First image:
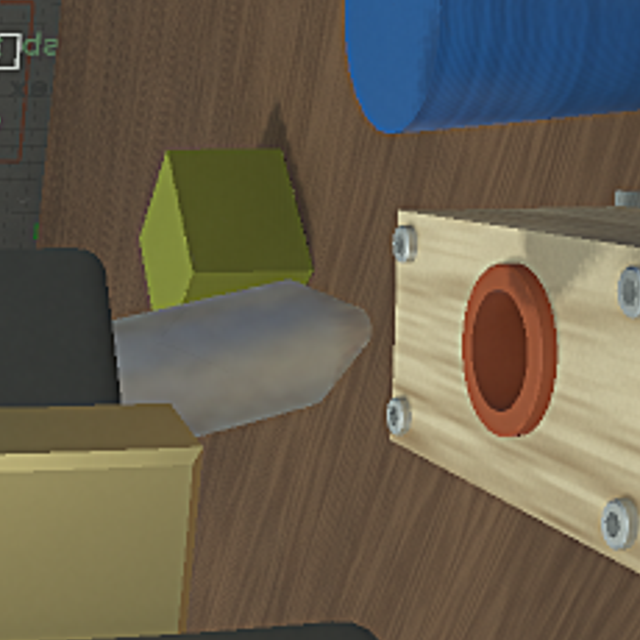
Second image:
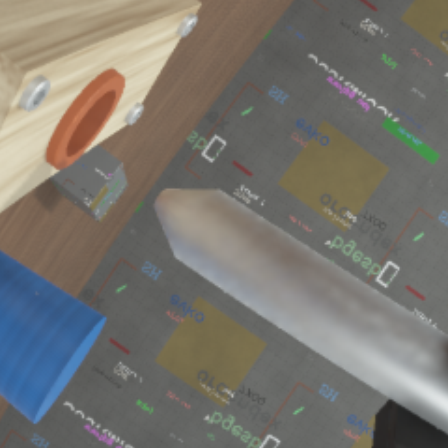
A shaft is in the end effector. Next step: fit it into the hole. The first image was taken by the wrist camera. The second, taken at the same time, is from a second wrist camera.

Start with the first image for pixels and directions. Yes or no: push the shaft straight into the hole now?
No. Tilt the shaft's rear end 11° toward the top of the picture and 10° further from the camera, pivoting on its tip. Move the shaft 4.5 mm toward the bottom of the picture and 1.0 mm further from the camera. Then push it straight in.
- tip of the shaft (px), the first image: [361, 325]
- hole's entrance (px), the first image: [498, 350]
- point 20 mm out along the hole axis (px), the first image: [378, 356]
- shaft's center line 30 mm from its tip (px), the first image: [178, 373]
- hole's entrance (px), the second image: [91, 123]
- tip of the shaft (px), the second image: [161, 198]
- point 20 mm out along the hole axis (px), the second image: [160, 175]
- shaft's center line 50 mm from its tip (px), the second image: [347, 321]
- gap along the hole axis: 23.1 mm
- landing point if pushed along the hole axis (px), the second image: [82, 139]
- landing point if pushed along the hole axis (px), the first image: [500, 319]
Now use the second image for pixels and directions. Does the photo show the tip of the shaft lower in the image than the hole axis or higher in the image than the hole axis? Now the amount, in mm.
lower, 4.1 mm
